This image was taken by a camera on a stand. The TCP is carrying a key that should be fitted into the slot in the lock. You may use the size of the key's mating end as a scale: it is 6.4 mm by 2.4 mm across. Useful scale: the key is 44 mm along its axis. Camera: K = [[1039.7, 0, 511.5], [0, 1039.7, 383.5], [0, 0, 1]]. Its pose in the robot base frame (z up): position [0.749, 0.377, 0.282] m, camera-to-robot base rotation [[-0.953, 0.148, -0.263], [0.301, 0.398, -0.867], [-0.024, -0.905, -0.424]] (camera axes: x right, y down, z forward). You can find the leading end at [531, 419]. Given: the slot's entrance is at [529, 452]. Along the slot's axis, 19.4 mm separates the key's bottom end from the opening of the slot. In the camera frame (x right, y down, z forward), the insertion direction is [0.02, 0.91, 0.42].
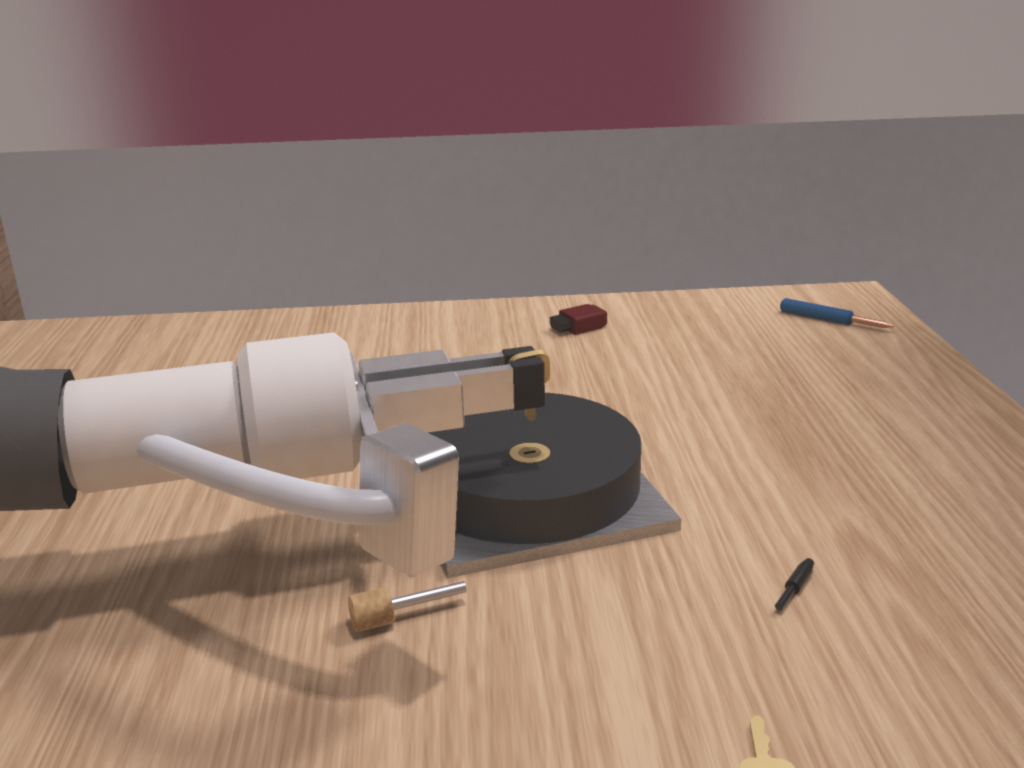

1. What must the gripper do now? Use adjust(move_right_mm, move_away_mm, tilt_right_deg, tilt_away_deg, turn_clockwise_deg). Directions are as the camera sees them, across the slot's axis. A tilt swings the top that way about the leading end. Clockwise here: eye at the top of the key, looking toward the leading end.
adjust(-1.4, -0.7, 1, 15, -3)

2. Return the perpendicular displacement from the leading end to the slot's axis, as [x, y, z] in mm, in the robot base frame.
[1.5, 0.2, 0.0]

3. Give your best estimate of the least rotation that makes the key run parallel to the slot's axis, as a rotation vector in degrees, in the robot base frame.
[14, -6, 0]

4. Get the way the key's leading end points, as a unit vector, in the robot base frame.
[-0.10, -0.24, -0.97]
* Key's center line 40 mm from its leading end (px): [528, 359]
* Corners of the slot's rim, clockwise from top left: [523, 452], [535, 450], [536, 452], [524, 454]
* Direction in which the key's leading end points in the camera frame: [0.05, 0.76, 0.64]
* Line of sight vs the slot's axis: 61°
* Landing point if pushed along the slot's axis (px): [532, 451]
